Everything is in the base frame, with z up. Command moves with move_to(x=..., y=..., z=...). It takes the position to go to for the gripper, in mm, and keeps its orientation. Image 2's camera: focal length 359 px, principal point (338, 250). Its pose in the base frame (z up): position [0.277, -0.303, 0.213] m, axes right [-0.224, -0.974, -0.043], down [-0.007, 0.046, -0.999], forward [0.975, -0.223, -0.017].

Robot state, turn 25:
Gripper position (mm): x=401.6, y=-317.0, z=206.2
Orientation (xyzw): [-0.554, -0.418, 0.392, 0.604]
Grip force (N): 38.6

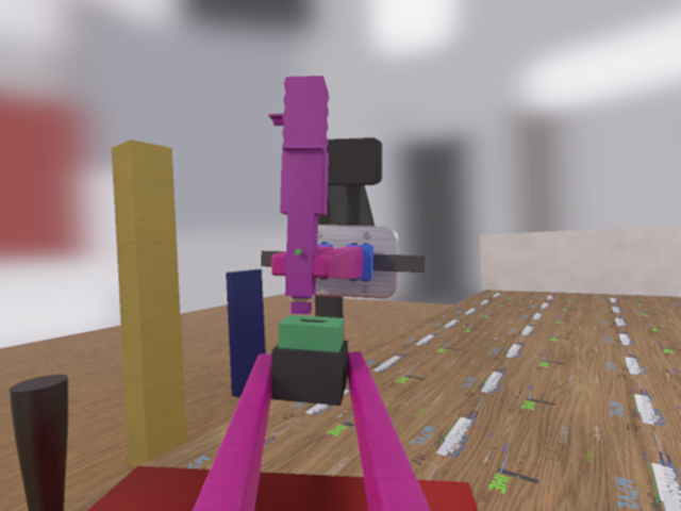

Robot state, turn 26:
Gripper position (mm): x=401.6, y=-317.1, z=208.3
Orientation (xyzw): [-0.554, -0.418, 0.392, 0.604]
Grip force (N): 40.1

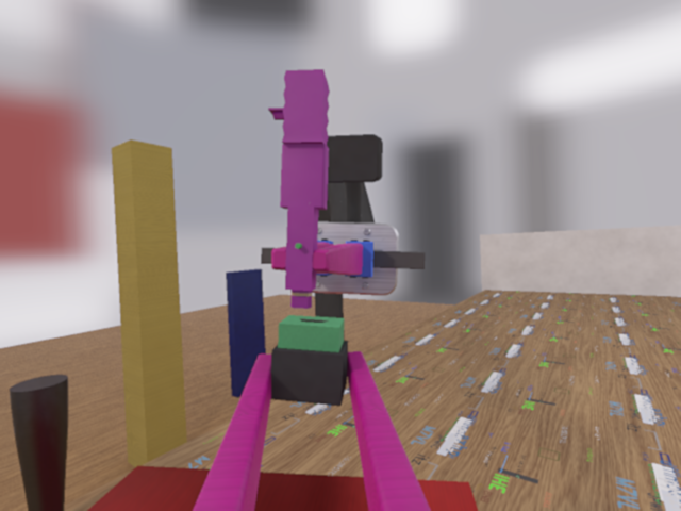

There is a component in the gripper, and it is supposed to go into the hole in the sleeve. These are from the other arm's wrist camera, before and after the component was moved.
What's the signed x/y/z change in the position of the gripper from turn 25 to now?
x=0.0, y=-0.1, z=2.1
